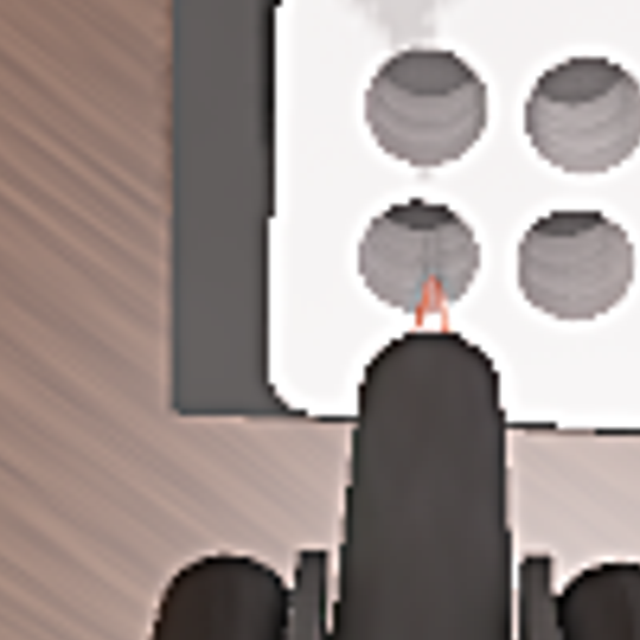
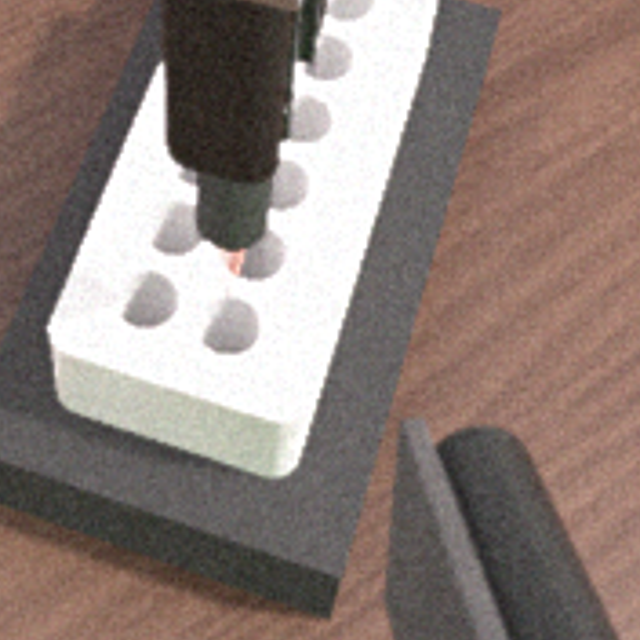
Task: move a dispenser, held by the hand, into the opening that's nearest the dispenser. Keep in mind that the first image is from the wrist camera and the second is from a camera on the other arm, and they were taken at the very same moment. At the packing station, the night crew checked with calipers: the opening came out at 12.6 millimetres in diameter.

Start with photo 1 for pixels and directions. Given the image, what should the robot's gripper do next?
It's lined up and straight, so push it straight in.
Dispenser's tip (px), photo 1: (433, 283)
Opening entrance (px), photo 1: (418, 257)
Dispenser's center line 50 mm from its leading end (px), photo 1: (426, 538)
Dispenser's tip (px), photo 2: (227, 292)
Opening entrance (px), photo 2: (228, 325)
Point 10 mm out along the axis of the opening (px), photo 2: (230, 299)
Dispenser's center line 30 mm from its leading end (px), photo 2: (232, 205)
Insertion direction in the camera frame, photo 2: [0.01, 0.59, 0.80]
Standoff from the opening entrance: 9 mm
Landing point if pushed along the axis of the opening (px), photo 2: (226, 316)
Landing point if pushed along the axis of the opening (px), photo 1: (434, 249)
